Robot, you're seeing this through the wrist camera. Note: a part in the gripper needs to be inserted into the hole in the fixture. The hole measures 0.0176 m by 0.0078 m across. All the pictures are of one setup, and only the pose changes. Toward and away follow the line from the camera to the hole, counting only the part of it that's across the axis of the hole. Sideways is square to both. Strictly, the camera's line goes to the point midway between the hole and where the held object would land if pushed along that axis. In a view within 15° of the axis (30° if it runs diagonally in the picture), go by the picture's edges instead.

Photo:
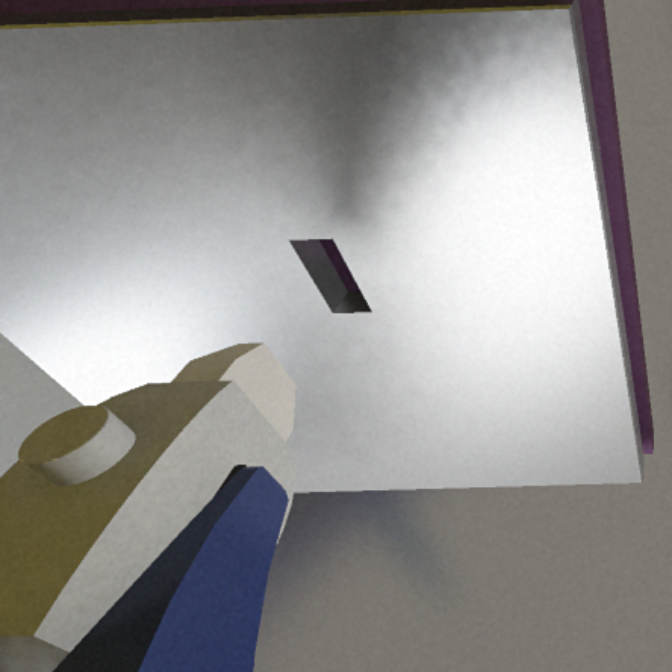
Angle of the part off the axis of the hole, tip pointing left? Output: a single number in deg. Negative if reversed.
0

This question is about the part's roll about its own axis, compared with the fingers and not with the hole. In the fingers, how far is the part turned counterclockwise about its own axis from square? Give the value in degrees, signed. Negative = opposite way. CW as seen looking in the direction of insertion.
0

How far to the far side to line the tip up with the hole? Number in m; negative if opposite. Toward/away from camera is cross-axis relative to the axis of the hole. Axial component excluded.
0.000

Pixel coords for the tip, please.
(268, 365)

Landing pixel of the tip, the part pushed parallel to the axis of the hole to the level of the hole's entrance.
(332, 278)

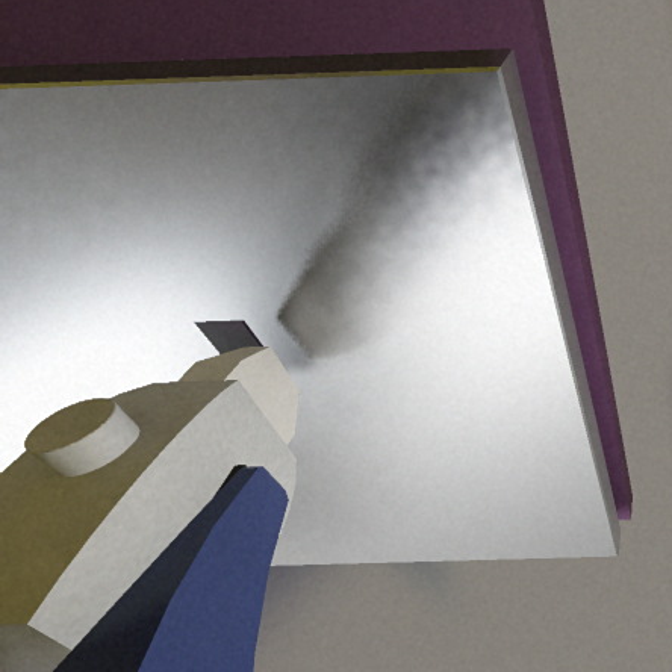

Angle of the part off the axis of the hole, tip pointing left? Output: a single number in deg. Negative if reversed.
-3

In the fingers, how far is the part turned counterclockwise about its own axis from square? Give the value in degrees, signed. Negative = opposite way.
0

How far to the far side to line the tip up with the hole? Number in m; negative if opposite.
0.004

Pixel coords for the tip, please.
(273, 369)

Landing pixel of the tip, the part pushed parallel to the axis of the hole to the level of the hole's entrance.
(281, 357)

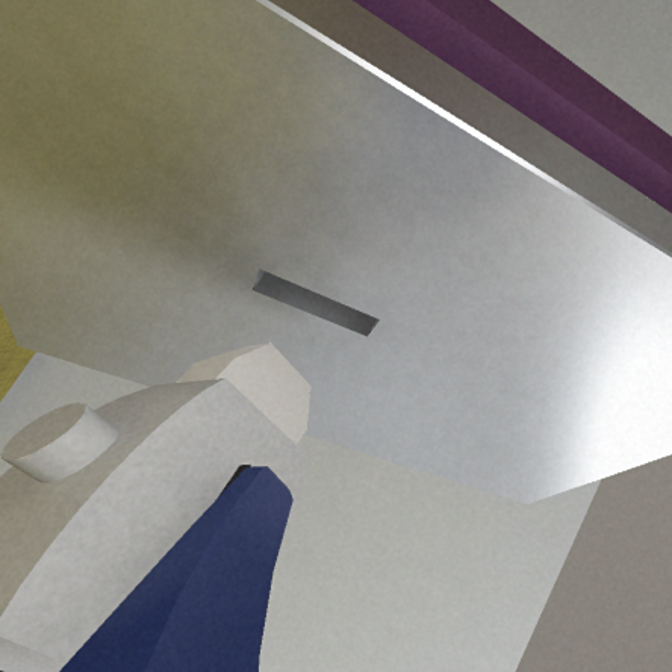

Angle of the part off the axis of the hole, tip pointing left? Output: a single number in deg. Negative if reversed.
-7

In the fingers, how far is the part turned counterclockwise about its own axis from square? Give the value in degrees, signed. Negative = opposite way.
10

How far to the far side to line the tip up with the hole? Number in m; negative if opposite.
-0.006

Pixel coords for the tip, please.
(281, 366)

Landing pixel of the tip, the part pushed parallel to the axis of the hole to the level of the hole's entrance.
(310, 319)

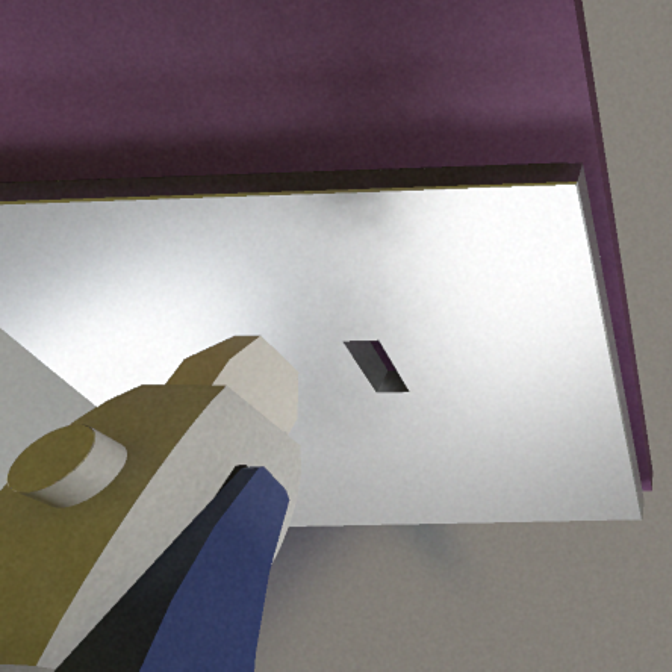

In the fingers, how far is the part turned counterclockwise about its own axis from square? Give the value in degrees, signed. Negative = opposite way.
0

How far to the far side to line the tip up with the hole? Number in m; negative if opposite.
0.026

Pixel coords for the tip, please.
(268, 354)

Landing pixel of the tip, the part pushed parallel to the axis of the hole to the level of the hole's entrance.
(338, 259)

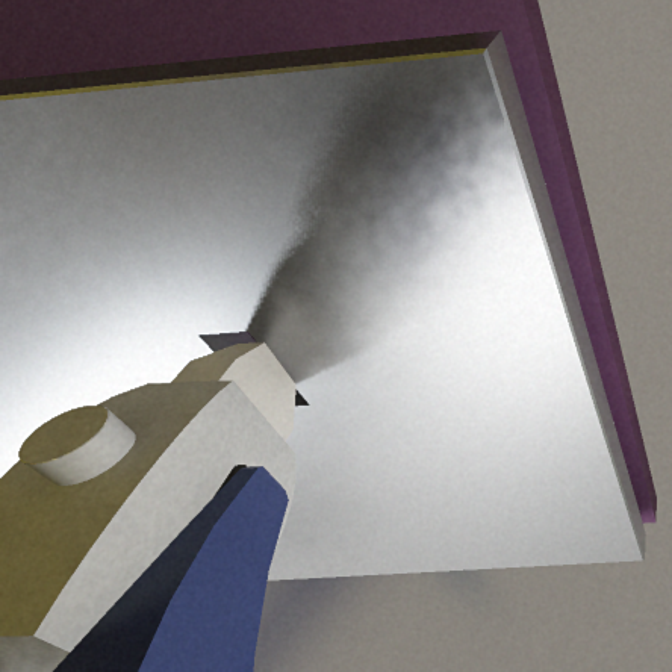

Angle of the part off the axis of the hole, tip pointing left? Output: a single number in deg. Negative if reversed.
0

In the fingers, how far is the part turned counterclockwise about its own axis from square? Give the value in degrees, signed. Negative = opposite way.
0

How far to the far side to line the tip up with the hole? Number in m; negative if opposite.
0.003

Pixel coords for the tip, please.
(268, 365)

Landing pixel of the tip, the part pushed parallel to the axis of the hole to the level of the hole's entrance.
(269, 364)

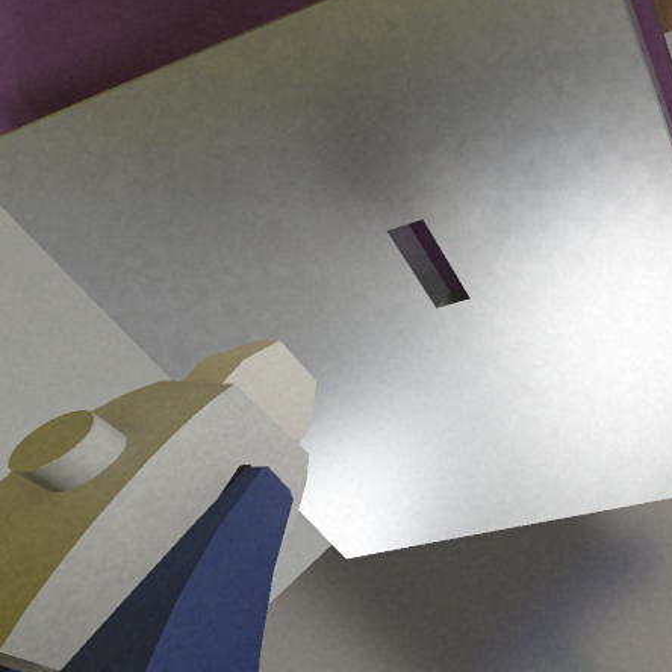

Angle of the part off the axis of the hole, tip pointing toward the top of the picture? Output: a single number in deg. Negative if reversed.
7

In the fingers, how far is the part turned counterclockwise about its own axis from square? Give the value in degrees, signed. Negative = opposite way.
4

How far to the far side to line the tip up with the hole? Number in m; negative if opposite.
-0.011

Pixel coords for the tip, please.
(288, 361)

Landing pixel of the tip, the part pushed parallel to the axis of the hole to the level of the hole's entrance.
(375, 281)

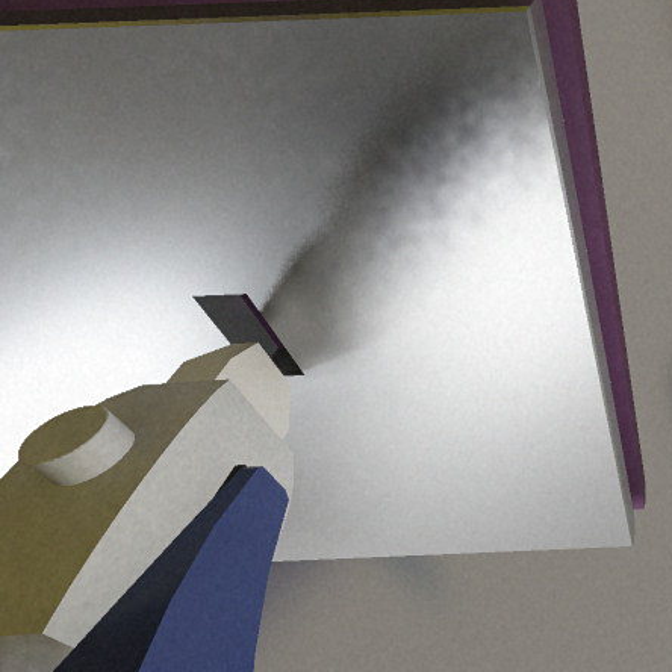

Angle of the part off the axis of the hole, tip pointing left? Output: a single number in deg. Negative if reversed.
1

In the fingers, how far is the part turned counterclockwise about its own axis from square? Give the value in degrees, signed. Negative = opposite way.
0

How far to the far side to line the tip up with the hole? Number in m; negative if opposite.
-0.003

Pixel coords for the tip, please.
(262, 365)

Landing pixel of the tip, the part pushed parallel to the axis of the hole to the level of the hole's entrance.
(266, 358)

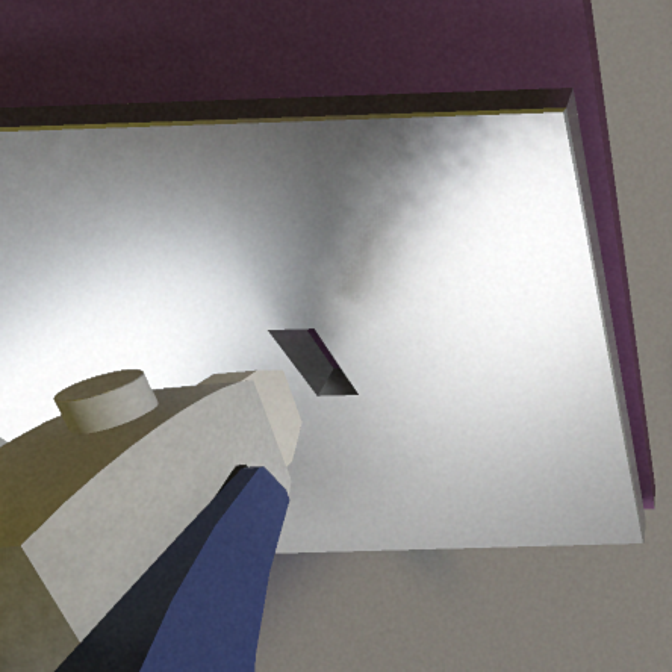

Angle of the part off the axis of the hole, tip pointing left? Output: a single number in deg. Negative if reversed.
-13

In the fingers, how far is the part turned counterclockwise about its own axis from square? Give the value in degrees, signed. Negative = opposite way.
2

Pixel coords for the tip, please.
(280, 397)

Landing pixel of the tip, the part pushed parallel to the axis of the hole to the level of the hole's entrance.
(305, 360)
